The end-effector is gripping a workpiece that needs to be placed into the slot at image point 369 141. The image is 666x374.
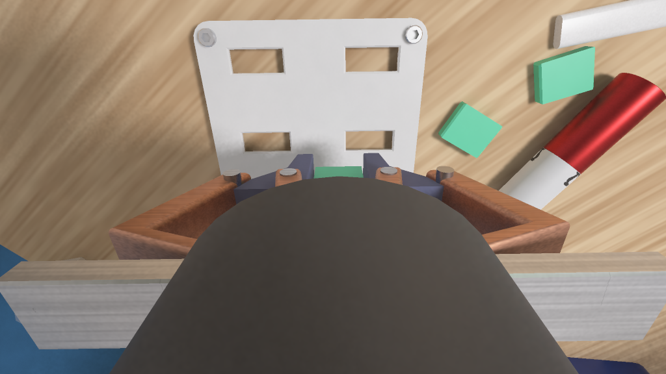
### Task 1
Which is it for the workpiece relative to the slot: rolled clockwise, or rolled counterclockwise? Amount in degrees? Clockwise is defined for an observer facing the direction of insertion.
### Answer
0.0°
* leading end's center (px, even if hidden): (338, 172)
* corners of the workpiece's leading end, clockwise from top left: (317, 167), (359, 167), (359, 176), (318, 176)
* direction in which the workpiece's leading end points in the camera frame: [-0.01, -0.45, 0.89]
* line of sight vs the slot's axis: 19.8°
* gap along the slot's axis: 24.5 mm
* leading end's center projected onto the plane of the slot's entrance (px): (338, 148)
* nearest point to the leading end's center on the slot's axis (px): (375, 163)
